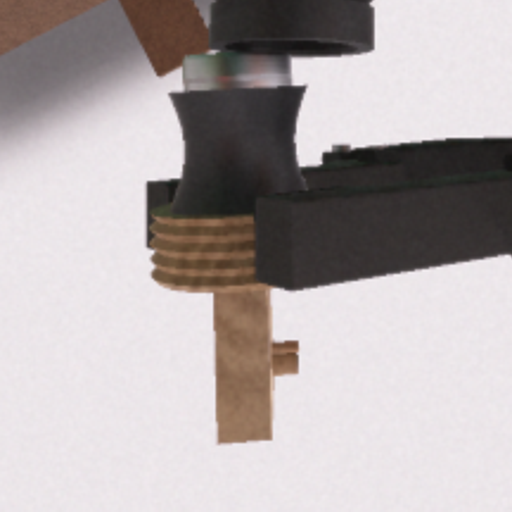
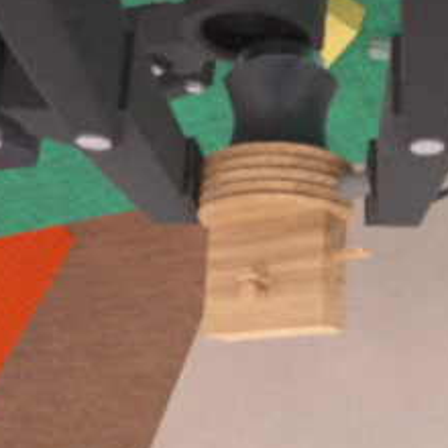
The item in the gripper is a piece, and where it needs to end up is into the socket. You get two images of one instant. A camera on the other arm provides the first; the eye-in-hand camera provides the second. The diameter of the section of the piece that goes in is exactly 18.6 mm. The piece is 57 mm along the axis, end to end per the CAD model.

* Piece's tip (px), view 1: [237, 54]
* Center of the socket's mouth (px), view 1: [291, 48]
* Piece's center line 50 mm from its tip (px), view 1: [247, 363]
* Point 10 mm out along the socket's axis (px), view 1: [290, 107]
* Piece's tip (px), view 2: [282, 60]
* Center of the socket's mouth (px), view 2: [253, 39]
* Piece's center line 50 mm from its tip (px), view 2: [273, 295]
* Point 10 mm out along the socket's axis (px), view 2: [250, 85]
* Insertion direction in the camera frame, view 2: [0.04, -0.97, 0.23]
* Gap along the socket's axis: 1.0 mm
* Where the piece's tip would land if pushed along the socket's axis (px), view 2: [282, 56]
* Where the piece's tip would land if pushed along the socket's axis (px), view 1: [237, 48]

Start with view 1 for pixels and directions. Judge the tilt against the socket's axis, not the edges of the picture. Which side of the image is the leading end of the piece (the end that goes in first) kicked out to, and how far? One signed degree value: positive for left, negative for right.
3.8°

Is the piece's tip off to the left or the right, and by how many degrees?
The left, 3.8°

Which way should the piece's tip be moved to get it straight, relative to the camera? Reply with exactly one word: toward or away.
away

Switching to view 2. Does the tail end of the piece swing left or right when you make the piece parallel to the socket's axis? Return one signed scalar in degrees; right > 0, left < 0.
-1.1

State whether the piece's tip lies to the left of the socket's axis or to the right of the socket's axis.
Right

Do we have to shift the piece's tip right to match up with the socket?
No
